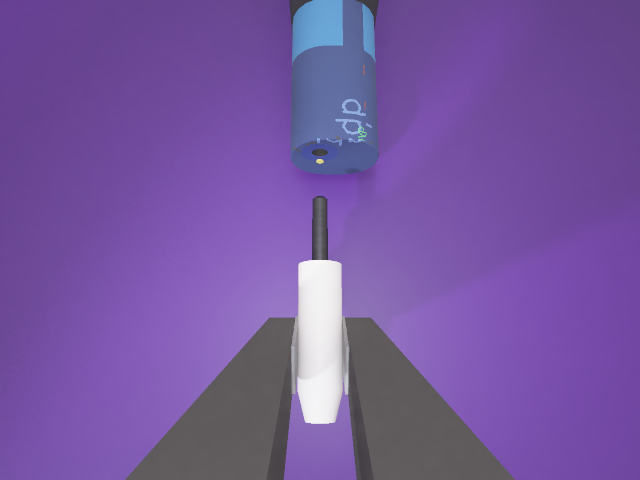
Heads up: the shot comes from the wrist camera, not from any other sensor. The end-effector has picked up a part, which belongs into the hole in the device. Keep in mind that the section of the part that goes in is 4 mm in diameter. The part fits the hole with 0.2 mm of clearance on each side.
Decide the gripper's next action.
It's lined up and straight, so slide it straight in.
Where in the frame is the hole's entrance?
(319, 152)
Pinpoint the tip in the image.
(319, 197)
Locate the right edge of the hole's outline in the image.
(327, 152)
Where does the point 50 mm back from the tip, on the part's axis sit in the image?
(320, 398)
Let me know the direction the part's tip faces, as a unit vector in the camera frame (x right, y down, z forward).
[0.00, -0.97, 0.26]
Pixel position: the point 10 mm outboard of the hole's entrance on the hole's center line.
(319, 187)
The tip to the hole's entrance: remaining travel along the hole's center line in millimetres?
13.0 mm
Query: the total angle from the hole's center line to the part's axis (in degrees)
0°
